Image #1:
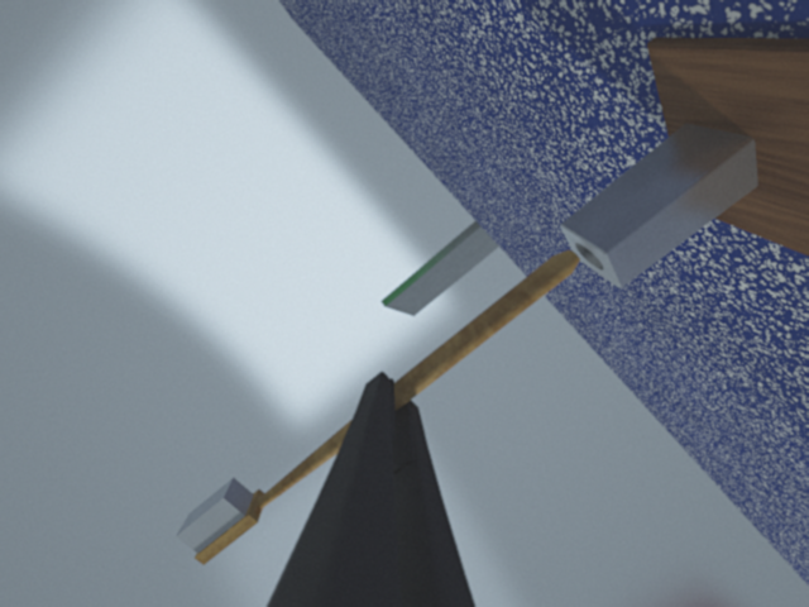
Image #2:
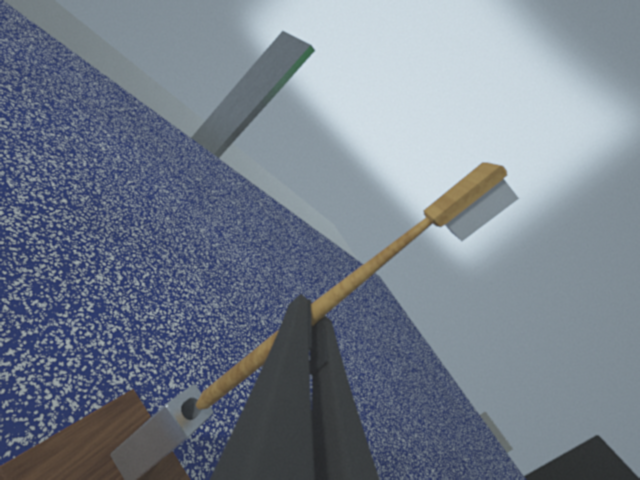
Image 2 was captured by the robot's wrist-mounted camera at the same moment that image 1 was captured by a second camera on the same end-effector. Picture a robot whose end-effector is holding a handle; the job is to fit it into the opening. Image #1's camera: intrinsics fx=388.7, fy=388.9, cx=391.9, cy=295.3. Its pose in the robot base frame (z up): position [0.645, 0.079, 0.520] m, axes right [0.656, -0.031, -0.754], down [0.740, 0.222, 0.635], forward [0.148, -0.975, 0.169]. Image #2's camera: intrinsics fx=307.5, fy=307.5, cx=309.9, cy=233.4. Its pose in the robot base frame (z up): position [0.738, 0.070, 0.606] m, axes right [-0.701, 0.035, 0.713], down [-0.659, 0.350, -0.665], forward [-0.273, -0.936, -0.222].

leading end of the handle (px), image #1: [573, 255]
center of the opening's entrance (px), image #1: [588, 256]
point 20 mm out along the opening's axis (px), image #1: [529, 302]
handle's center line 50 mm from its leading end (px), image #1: [435, 365]
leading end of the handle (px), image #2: [200, 403]
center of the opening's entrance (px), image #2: [191, 408]
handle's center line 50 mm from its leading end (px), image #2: [279, 340]
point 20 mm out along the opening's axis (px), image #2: [221, 382]
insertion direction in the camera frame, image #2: [-0.71, 0.67, 0.22]
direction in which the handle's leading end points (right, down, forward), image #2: [-0.72, 0.65, 0.26]
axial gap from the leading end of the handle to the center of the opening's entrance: 2.4 mm
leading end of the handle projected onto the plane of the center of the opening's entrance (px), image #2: [196, 406]
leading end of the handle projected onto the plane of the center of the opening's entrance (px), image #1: [581, 249]

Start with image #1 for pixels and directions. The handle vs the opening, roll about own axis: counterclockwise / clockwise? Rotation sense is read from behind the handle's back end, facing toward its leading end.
counterclockwise

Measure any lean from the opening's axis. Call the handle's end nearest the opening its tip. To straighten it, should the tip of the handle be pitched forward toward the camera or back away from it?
The tip should be pitched forward toward the camera.

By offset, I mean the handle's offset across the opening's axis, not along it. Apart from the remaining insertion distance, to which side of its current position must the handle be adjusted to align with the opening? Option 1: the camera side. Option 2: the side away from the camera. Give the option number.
1

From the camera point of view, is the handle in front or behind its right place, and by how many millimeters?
Behind, 1.1 mm
